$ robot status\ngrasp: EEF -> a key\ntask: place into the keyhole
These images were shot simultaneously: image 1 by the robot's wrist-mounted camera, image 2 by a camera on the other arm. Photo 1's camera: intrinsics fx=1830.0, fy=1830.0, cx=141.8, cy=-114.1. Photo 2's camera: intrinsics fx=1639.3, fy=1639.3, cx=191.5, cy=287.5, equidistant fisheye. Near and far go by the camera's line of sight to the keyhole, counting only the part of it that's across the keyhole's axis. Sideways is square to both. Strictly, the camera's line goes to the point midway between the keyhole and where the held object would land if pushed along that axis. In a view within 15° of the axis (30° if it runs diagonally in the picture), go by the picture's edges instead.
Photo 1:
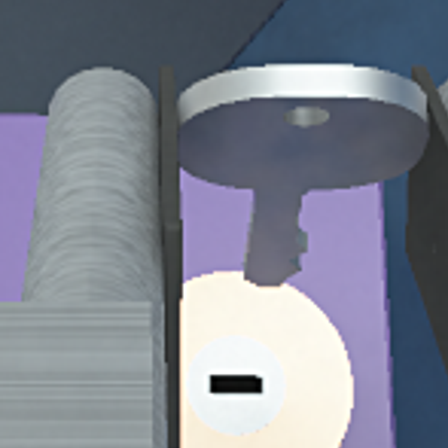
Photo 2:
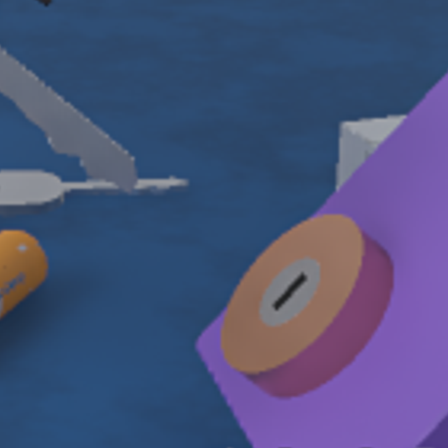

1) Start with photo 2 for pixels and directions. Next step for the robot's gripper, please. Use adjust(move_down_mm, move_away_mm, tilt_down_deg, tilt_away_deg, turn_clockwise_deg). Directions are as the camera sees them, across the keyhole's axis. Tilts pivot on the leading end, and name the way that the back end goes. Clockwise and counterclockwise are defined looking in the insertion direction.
adjust(-2.8, 2.5, 0, 0, 1)
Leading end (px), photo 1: (270, 280)
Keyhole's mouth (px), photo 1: (236, 384)
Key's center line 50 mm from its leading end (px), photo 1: (306, 98)
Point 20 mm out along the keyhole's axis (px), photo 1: (243, 338)
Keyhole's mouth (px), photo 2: (290, 291)
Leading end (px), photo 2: (131, 186)
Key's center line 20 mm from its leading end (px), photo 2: (29, 101)
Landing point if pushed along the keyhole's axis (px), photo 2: (285, 311)
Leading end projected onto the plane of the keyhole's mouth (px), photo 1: (255, 362)
